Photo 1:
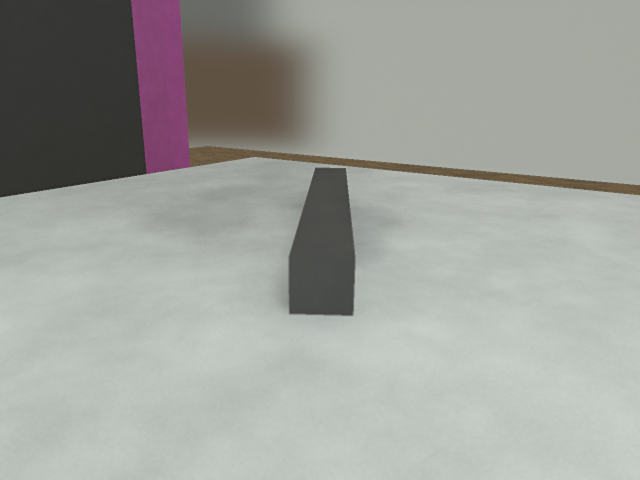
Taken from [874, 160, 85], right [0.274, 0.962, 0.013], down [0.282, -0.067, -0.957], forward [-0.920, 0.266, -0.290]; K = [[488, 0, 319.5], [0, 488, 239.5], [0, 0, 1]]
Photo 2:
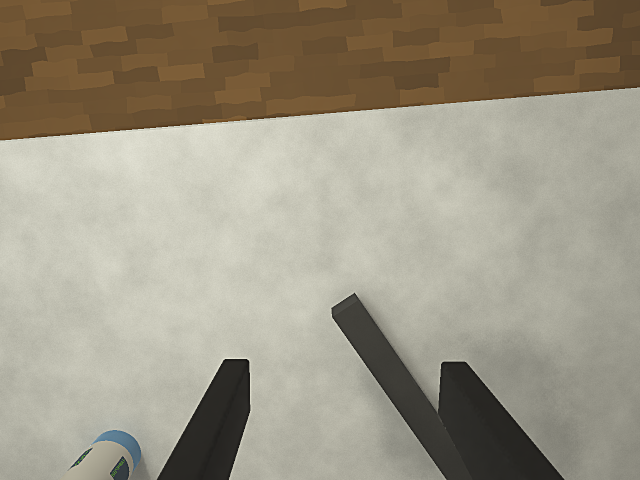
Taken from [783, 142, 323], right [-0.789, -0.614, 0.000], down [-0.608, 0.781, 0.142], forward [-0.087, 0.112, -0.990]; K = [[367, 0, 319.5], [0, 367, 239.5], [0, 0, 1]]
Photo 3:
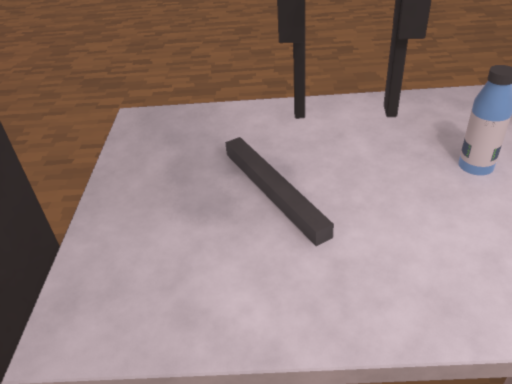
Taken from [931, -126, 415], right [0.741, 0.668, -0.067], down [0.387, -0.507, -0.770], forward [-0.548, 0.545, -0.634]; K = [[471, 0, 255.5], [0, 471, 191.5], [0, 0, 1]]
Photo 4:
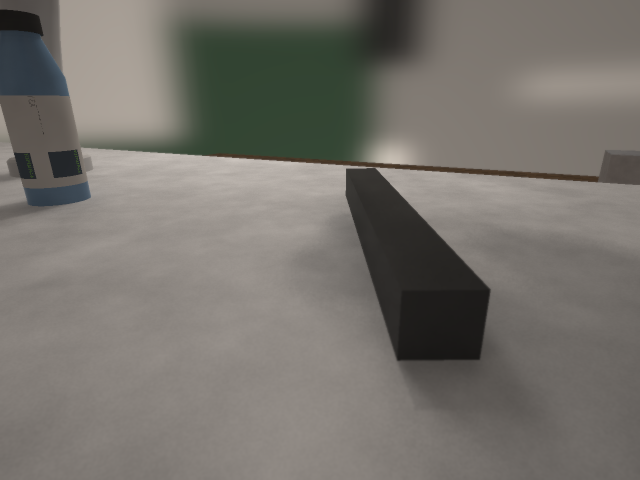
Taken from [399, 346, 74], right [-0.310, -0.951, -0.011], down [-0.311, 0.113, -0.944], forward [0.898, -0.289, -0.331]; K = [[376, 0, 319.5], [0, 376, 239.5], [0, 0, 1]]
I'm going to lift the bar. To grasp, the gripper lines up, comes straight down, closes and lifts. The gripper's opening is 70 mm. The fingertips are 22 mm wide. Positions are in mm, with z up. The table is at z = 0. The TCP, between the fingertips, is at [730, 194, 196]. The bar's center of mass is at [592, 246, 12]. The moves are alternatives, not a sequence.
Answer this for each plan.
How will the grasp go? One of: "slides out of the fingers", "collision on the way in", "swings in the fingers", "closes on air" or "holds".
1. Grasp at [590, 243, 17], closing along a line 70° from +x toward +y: holds
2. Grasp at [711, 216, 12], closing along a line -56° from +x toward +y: slides out of the fingers
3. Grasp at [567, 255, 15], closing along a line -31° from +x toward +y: collision on the way in
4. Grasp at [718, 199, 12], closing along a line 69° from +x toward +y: closes on air
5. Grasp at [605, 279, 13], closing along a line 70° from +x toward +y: collision on the way in
